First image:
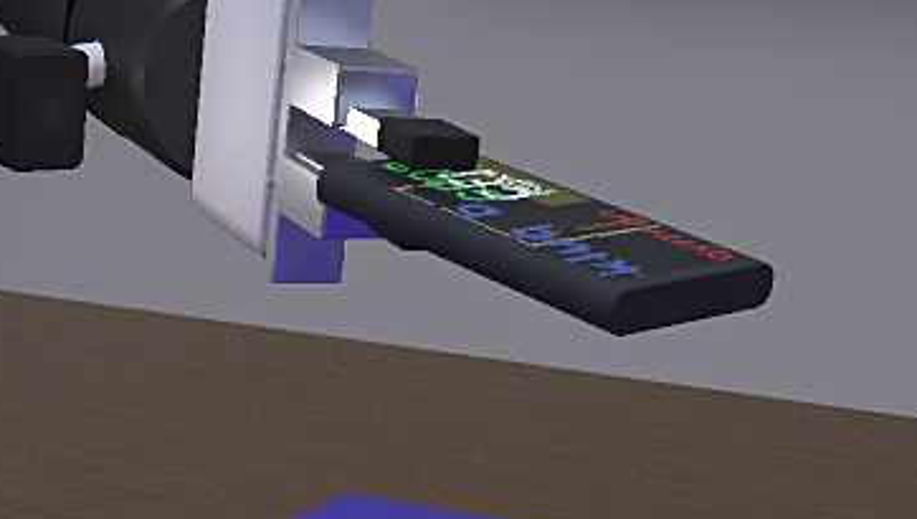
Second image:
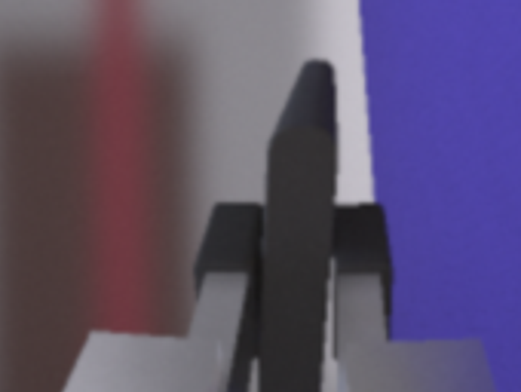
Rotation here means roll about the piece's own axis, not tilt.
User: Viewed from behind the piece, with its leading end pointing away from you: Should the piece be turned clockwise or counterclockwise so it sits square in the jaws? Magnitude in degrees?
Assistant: counterclockwise, 4°
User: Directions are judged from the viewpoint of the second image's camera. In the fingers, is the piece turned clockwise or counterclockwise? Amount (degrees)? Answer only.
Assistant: clockwise, 4°
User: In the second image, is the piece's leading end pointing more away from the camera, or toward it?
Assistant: away
